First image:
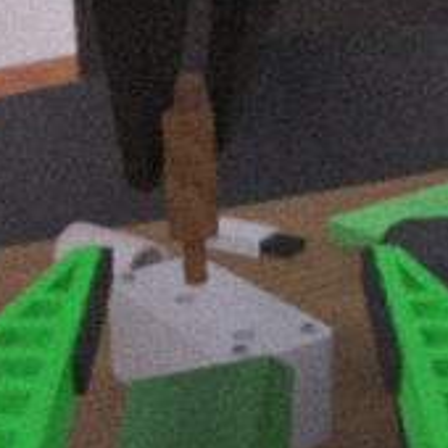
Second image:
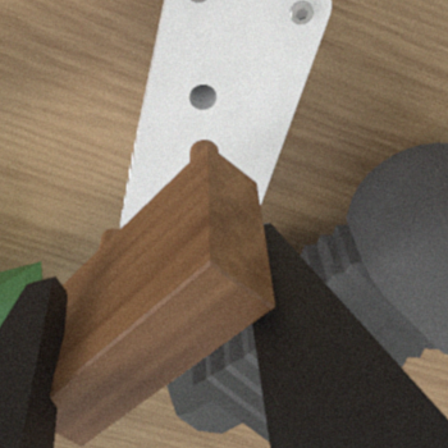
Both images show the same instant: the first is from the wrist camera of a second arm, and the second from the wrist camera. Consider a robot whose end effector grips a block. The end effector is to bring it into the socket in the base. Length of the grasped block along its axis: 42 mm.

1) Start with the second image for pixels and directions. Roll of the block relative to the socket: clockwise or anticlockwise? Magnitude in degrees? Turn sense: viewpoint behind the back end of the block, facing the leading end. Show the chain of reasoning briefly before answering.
Across its leading end, its midline runs from (146, 188) to (167, 203)
Matched to the socket, that would run from (144, 193) to (170, 198)
So it's rolled about 28° clockwise
=> Clockwise, 28 degrees
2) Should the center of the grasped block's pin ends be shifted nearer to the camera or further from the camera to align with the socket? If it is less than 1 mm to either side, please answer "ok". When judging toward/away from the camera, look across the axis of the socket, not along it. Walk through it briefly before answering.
The second image: leading end at (157, 196), socket at (187, 153)
The first image: leading end at (193, 260), socket at (213, 316)
Let g be the gap along the axis, d the offset away from the second image's camera, and s the offset to the right in the second image
s ≈ -6.0 mm
In the second image it looks 8.4 mm out along the axis: 0.49 g + 0.87 d + 0.04 s = 8.4
In the first image it looks 13.6 mm out along the axis: 0.91 g - 0.31 d + 0.27 s = 13.6
Solving: g = 16.9 mm, d = 0.4 mm
=> ok
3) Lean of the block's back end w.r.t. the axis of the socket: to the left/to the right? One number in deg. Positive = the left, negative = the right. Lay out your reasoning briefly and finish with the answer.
Leading end at (157, 196)
30 mm back along its center line: (144, 304)
If it were straight, that would be at (147, 304)
The difference has a component of 3.5 px to the left
At about 6.5 px/mm, that's 3.5 / 6.5 = 0.5 mm
Its back end leans asin(0.5 / 30) = 1° that way, so its leading end points to the right
=> +1
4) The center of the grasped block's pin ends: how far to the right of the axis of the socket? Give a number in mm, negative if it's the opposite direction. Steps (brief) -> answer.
Leading end at (157, 196), socket at (187, 153)
Gap along the axis ≈ 16.8 mm
Pushed straight in, it lands at (160, 154)
Its miss has a component of 27.2 px to the left
Scale that way ≈ 4.53 px/mm
Offset = 27.2 / 4.53 = 6.0 mm
=> -6.0
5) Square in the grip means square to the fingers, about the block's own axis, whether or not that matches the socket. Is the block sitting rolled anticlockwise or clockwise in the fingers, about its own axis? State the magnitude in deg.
Anticlockwise, 30 degrees
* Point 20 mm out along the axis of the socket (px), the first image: (210, 241)
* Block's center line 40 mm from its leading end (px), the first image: (184, 100)
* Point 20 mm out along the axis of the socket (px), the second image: (187, 205)
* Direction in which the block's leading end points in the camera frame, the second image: [0.08, -0.53, 0.84]
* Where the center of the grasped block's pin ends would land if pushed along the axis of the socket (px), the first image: (196, 324)
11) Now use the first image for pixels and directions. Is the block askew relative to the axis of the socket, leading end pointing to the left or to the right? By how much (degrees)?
Right, 1 degree
